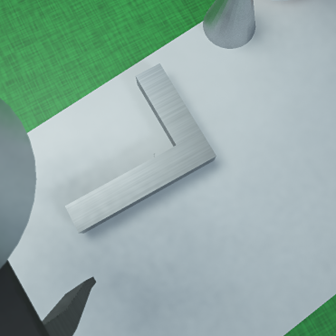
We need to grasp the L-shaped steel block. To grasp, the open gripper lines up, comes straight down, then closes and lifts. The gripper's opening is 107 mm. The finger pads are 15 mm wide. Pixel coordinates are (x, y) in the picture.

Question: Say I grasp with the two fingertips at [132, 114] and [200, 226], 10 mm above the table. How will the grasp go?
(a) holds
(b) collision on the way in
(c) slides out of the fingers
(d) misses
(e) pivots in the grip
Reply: a
